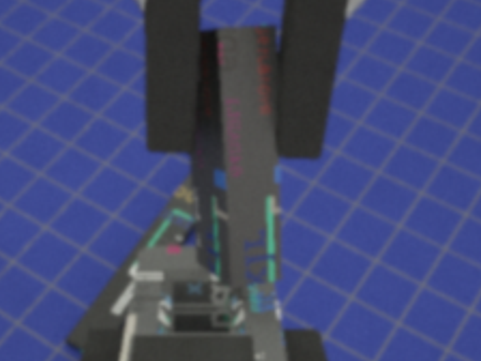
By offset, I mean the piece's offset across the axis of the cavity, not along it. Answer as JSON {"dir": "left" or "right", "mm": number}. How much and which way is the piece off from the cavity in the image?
{"dir": "right", "mm": 8}
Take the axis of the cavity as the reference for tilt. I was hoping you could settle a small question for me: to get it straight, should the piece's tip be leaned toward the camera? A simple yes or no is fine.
No
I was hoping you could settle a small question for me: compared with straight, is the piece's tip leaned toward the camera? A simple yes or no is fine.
Yes
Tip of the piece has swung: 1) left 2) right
2
